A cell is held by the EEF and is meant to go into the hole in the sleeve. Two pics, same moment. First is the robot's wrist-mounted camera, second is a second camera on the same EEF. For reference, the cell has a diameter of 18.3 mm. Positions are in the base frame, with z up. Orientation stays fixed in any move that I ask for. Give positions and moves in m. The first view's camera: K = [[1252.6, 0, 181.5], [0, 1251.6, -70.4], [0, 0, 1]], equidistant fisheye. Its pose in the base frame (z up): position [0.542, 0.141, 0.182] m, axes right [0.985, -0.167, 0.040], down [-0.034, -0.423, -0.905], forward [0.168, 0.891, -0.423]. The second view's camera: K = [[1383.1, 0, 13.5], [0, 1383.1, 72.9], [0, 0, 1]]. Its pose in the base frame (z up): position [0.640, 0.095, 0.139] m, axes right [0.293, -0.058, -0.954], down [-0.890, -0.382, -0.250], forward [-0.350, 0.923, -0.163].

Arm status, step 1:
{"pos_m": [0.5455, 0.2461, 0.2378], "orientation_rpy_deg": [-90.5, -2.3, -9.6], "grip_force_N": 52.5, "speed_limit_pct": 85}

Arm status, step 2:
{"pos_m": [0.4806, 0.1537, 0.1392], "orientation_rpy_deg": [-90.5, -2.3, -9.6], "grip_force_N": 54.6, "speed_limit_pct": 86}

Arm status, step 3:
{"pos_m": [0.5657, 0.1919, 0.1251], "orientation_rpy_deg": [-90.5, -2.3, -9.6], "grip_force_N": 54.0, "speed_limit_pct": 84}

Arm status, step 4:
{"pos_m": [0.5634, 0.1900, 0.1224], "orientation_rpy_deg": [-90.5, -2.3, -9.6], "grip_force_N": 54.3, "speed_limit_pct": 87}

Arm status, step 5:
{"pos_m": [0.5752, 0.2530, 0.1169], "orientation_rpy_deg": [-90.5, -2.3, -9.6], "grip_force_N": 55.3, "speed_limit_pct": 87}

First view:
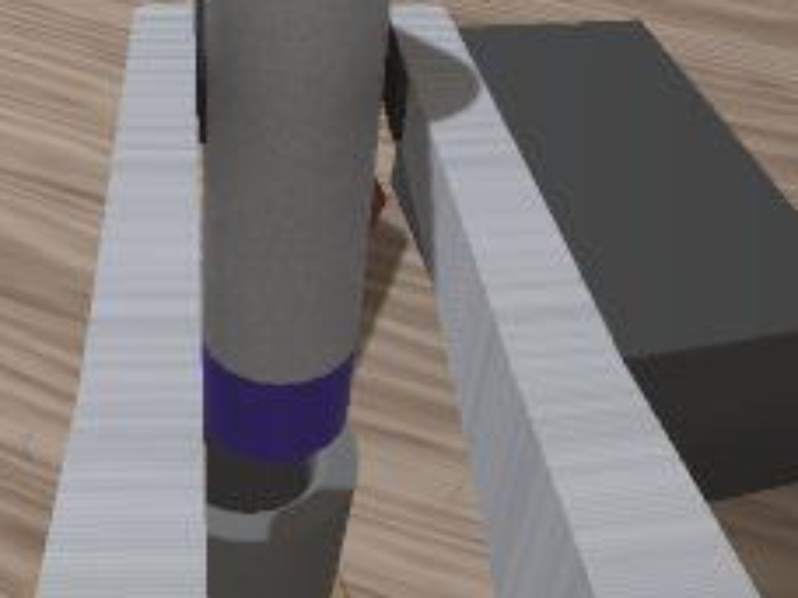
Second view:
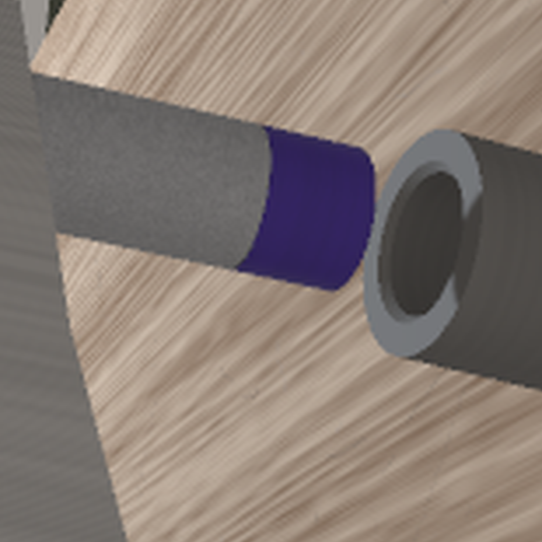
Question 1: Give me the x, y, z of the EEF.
[0.5752, 0.2530, 0.1169]
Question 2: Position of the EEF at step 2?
[0.4806, 0.1537, 0.1392]
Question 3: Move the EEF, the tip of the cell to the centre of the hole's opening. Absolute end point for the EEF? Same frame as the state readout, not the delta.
[0.5733, 0.2563, 0.1049]
